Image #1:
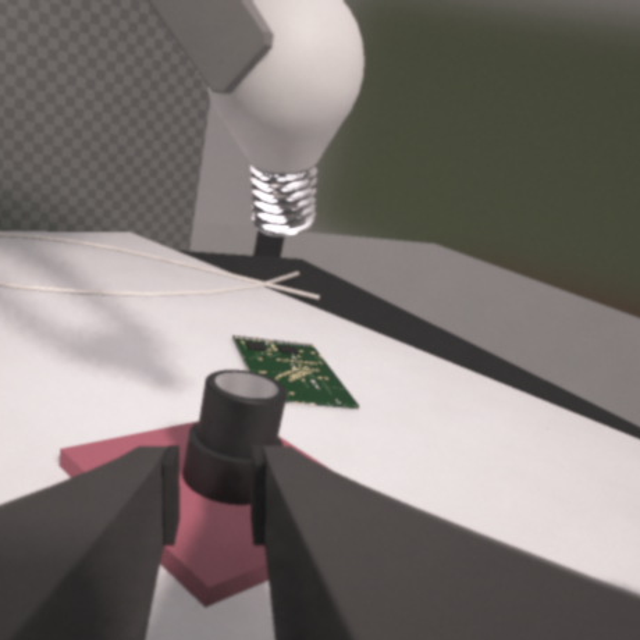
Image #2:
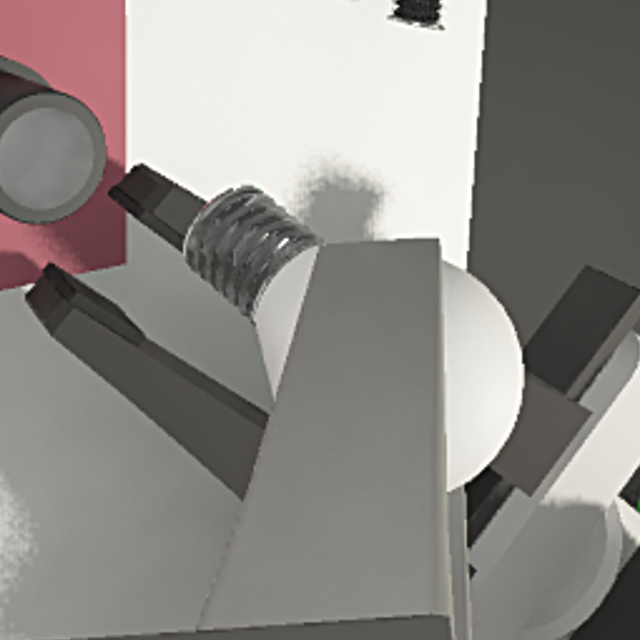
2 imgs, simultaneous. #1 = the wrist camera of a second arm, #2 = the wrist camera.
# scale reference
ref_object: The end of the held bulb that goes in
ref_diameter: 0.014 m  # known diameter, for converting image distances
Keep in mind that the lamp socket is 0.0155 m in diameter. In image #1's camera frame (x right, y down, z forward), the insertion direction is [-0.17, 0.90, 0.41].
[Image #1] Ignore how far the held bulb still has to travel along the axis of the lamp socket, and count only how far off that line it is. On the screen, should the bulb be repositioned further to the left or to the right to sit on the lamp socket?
It should be repositioned further to the left.
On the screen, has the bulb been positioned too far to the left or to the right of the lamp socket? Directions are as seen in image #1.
It has been positioned too far to the right.
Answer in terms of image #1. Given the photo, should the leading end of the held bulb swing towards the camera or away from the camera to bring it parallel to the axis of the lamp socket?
Towards
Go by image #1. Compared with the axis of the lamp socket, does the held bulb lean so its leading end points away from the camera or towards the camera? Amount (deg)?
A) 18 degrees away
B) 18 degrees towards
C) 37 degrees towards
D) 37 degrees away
A
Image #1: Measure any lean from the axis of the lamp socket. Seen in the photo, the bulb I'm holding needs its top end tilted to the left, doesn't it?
No
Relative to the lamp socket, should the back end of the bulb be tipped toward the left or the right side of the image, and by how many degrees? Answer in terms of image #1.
Toward the right side, 10 degrees
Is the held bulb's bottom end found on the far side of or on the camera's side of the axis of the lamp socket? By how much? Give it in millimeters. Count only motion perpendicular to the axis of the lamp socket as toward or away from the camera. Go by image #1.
Camera's side, 0.5 mm
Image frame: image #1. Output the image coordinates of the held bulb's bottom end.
(283, 223)
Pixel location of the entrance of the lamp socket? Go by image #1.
(246, 384)
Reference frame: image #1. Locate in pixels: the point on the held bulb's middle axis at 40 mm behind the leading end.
(283, 17)
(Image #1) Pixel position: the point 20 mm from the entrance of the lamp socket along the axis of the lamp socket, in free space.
(261, 305)
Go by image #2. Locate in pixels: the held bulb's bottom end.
(223, 226)
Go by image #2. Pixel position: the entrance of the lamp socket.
(46, 159)
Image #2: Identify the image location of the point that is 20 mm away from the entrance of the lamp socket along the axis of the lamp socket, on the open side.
(125, 194)
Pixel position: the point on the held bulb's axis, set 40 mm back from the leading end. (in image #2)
(450, 420)
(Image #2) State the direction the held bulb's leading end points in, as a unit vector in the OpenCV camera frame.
[-0.75, -0.59, 0.31]
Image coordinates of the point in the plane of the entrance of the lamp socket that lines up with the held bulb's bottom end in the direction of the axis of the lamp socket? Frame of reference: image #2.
(55, 153)
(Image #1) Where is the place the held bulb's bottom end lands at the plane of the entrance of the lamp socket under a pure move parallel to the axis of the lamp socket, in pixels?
(252, 386)
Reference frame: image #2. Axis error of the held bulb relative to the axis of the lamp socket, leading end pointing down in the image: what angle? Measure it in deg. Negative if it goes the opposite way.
-15
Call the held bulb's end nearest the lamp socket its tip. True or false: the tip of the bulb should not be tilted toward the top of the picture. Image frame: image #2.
True
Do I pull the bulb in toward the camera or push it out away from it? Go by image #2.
Pull it in toward the camera, 0.9 mm.
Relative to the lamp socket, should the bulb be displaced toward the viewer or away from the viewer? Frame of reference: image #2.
Toward the viewer
